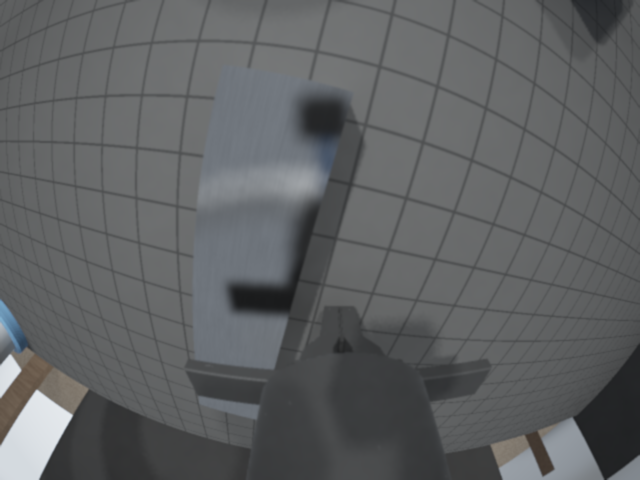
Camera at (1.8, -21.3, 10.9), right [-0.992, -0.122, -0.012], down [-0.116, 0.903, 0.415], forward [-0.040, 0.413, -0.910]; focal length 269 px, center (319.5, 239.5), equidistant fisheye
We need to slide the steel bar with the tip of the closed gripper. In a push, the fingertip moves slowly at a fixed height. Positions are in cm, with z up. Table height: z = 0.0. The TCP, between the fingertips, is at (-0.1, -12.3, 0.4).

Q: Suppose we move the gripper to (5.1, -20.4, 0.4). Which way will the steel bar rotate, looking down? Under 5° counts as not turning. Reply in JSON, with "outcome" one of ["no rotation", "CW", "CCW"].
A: {"outcome": "CCW"}

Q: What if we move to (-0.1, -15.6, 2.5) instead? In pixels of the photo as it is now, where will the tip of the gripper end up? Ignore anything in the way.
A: (354, 289)

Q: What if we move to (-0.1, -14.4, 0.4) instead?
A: (345, 285)
